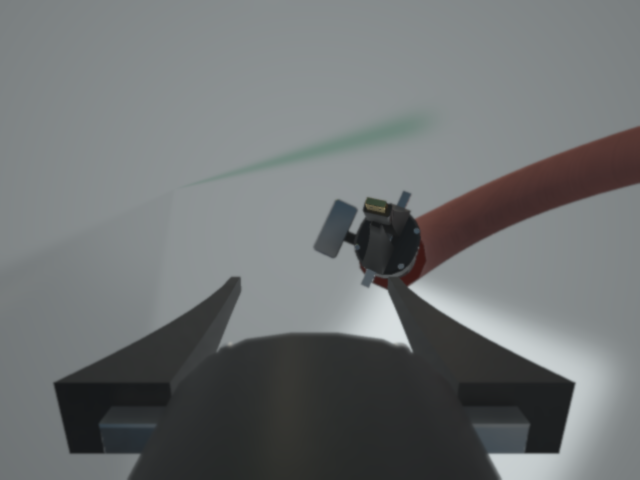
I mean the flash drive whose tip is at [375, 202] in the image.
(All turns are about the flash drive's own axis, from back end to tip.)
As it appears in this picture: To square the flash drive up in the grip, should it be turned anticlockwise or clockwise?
Clockwise
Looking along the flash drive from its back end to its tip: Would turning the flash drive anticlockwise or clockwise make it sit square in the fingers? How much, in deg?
9.4° anticlockwise
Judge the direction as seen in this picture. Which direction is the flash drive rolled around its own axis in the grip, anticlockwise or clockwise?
Anticlockwise
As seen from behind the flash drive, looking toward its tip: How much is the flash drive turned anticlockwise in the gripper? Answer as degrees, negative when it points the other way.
-9.4
